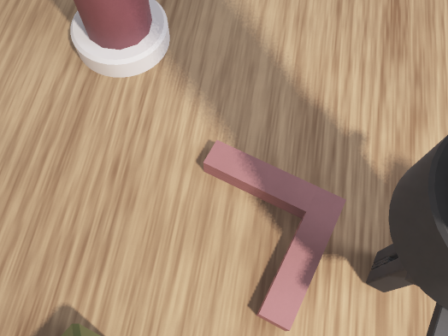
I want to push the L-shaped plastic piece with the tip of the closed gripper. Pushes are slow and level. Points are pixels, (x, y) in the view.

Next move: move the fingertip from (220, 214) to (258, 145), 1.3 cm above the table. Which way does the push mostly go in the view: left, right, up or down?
up

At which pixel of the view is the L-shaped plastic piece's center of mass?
(281, 219)

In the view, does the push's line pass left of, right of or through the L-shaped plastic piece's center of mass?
Left of it

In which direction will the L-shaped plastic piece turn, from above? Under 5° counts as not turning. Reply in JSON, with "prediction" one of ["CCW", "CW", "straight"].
{"prediction": "CW"}
